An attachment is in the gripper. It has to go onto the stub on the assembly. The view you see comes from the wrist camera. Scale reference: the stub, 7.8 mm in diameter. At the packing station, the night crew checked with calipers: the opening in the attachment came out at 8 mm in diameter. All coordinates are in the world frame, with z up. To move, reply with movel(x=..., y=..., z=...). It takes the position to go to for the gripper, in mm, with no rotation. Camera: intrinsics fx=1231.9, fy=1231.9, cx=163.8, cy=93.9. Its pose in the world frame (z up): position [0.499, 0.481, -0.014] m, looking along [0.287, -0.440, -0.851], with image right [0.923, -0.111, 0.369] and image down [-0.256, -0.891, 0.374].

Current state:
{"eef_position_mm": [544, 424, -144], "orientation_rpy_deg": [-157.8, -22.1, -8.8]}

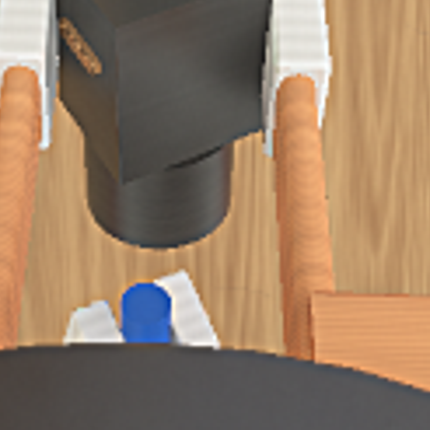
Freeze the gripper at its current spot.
movel(x=544, y=424, z=-144)
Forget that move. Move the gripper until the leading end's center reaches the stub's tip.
movel(x=543, y=399, z=-156)
